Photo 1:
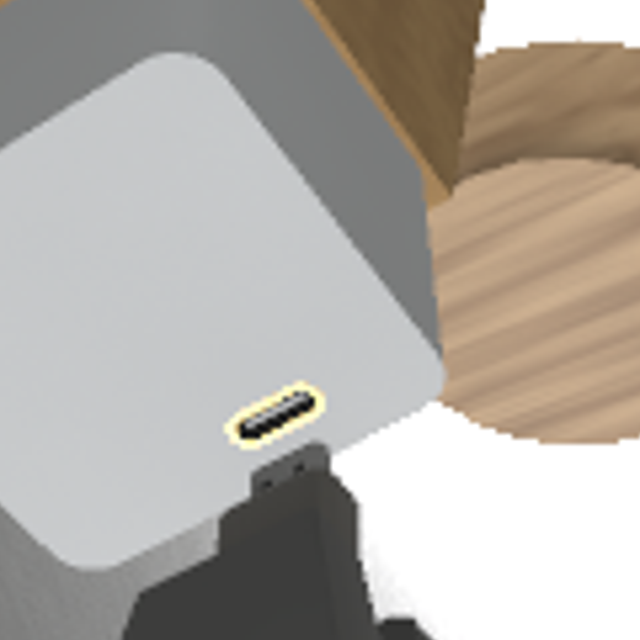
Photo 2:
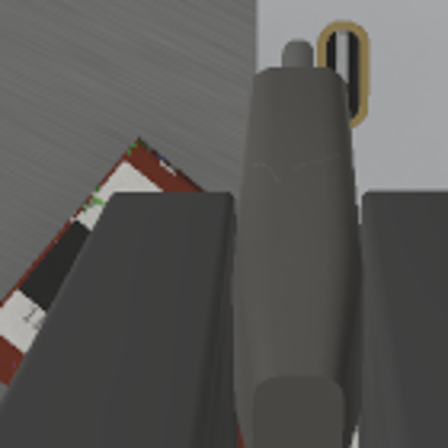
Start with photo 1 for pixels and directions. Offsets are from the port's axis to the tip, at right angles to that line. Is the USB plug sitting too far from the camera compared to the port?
Yes
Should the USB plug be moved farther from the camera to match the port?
No
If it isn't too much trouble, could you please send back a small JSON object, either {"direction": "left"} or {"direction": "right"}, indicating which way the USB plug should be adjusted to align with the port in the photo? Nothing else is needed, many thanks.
{"direction": "left"}
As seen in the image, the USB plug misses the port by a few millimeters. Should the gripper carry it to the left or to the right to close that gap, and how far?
To the left, 1 mm
